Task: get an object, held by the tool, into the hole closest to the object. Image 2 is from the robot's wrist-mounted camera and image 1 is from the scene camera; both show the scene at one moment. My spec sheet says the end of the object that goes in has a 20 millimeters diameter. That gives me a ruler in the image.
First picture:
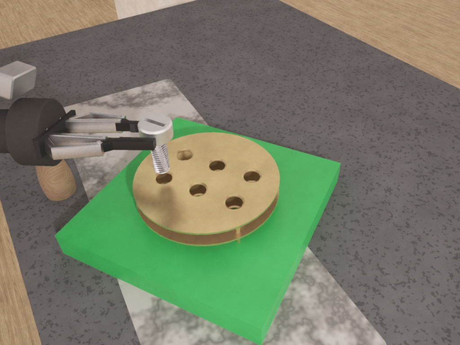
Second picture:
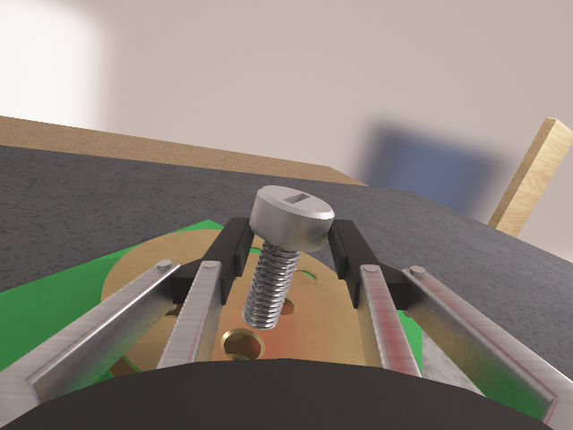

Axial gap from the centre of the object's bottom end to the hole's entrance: 18.8 mm
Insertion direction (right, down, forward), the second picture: [-0.27, 0.90, 0.33]
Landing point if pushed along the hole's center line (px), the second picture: (251, 345)
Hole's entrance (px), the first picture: (163, 177)
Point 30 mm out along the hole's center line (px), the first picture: (160, 159)
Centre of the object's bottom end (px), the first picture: (161, 168)
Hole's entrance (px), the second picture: (243, 344)
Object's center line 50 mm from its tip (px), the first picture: (156, 136)

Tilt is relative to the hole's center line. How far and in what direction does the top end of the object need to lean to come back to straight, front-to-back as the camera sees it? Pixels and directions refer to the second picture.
2° toward the camera
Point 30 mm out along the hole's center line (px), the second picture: (255, 301)
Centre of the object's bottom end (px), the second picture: (259, 318)
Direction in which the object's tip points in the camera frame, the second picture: [-0.29, 0.91, 0.30]

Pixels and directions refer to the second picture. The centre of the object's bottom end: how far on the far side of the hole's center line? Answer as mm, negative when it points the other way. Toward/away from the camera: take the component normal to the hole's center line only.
1.4

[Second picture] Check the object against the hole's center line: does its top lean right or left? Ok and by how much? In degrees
Right, 1°
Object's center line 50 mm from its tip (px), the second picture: (285, 236)
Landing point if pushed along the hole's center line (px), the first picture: (164, 179)
